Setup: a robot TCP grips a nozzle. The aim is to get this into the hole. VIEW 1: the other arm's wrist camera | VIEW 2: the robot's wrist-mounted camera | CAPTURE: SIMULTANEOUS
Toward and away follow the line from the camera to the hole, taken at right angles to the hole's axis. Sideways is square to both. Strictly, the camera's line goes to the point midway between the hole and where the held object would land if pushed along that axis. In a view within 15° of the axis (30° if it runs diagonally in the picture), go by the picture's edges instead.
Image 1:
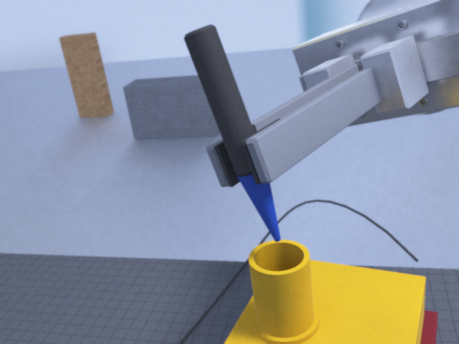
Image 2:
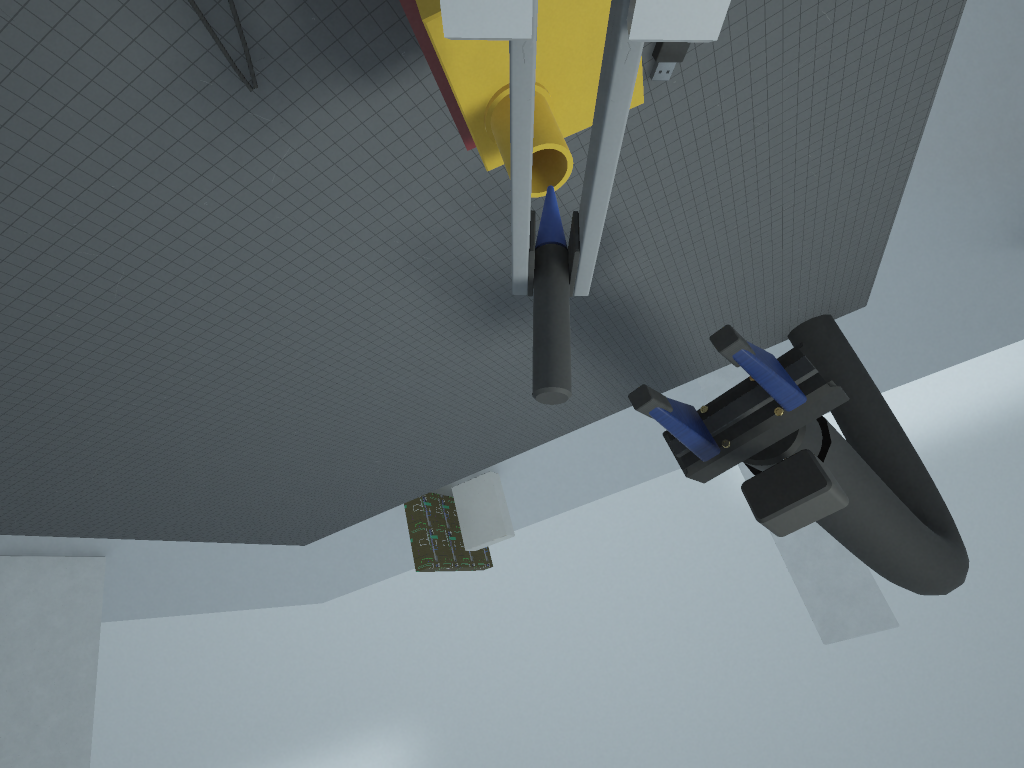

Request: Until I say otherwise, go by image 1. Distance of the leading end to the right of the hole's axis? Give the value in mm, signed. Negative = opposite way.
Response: 0.3
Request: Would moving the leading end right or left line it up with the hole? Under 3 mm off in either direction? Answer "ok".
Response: ok
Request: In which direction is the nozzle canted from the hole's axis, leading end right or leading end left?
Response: right
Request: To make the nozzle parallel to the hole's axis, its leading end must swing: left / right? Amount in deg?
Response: 14° left
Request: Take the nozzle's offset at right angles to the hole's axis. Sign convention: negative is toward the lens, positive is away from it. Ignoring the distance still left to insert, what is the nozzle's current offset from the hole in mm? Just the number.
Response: -1.0
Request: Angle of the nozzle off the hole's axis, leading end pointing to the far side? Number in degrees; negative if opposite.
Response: -9
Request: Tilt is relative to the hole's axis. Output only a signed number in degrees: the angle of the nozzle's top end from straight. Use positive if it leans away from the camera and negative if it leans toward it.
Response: 9
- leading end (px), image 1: [278, 240]
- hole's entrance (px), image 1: [278, 256]
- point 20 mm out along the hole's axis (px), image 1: [274, 209]
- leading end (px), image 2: [550, 187]
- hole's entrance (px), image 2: [542, 171]
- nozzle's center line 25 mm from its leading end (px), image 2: [550, 244]
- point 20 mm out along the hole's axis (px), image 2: [558, 212]
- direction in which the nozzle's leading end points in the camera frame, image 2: [0.03, -0.91, 0.42]
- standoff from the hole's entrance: 7.6 mm
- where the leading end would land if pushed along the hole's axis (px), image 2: [544, 172]
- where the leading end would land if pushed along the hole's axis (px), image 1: [279, 257]
